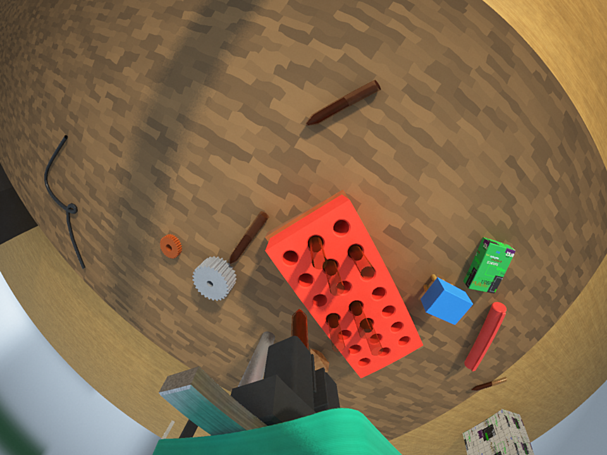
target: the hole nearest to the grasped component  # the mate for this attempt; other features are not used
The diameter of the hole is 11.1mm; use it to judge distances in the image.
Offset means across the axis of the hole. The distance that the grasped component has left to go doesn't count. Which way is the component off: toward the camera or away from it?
Away from the camera, 2.6 mm.
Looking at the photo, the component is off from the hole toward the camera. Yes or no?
No
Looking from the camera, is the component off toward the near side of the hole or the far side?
Far side
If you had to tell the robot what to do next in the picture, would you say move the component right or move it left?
I'd say move it right.
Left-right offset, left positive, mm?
4.7 mm
